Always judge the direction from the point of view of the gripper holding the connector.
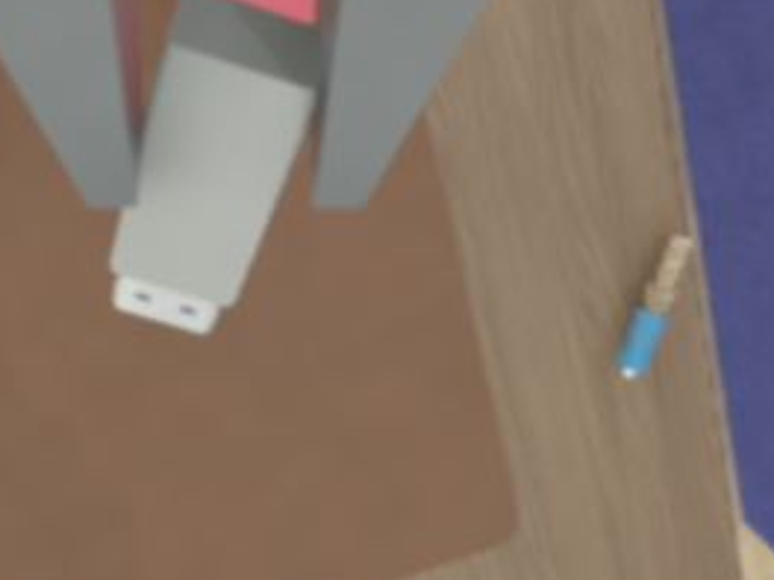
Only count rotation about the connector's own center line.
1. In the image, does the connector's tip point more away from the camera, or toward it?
away
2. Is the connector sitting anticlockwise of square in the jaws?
no
